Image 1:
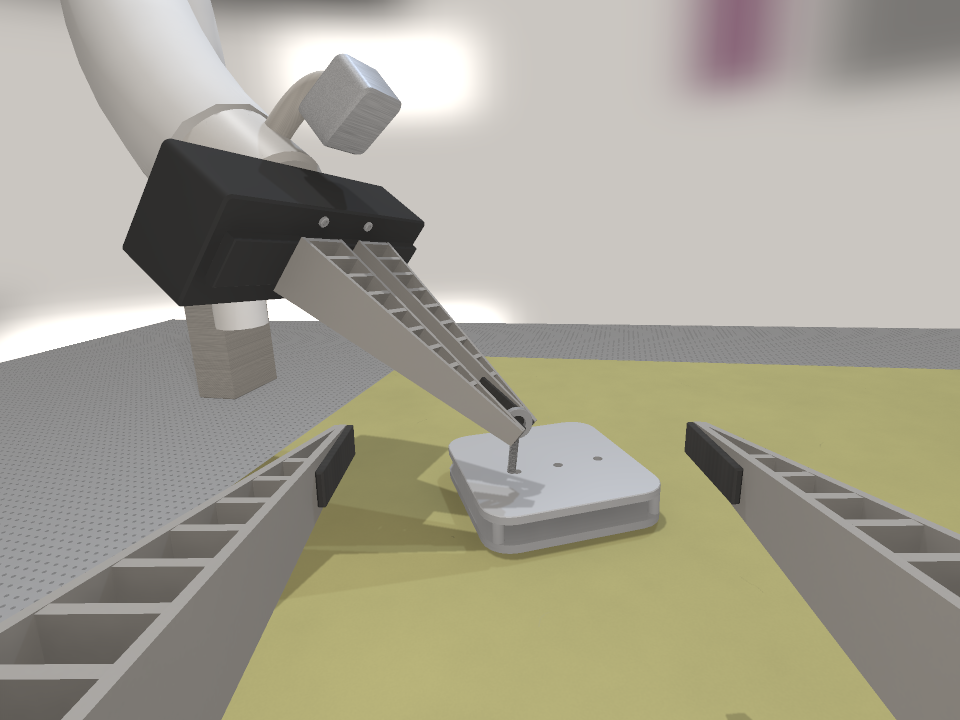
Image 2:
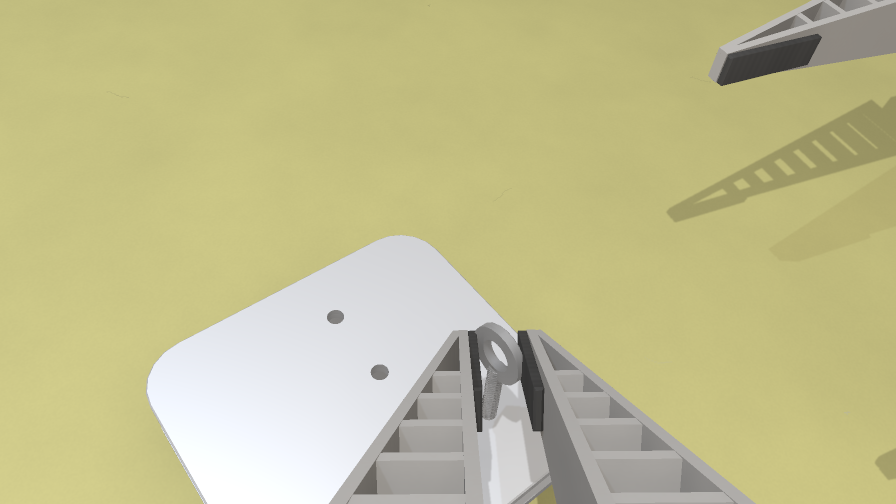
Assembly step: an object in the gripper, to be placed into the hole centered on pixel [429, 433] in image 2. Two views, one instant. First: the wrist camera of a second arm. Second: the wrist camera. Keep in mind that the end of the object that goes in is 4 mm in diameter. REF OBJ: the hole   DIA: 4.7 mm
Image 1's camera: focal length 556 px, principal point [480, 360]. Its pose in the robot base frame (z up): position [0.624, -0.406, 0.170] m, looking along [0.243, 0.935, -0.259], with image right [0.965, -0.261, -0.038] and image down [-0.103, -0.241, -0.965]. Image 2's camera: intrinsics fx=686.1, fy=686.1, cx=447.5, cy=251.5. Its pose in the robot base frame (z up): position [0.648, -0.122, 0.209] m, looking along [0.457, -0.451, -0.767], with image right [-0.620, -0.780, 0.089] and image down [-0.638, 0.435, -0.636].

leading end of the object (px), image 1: [511, 471]
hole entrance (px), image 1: [516, 471]
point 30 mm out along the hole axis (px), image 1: [515, 412]
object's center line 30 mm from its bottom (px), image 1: [517, 409]
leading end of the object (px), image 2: [488, 413]
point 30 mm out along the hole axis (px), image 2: [438, 373]
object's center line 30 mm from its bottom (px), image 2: [502, 335]
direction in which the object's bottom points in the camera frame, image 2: [-0.06, 0.72, 0.69]
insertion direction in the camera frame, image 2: [-0.09, 0.64, 0.77]
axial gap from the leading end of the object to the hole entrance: 7 mm
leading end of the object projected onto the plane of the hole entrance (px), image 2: [484, 426]
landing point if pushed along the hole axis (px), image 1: [511, 485]
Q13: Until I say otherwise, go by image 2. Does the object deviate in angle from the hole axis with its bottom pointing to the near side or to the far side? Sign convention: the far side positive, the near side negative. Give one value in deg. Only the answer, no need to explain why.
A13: -6
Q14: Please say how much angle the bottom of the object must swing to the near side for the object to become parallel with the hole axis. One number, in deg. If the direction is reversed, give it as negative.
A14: -6
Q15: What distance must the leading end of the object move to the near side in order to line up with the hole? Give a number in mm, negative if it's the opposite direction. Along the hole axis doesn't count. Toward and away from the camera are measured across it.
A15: +6
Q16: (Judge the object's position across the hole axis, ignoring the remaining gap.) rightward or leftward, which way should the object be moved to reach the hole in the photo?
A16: leftward
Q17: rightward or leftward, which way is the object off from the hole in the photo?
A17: rightward
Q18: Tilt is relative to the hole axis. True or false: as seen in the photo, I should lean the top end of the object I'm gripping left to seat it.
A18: False
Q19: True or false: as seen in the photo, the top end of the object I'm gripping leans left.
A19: True
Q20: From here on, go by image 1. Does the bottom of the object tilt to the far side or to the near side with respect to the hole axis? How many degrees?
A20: far side, 1°
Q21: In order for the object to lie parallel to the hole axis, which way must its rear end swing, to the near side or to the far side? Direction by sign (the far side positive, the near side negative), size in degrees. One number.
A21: +1
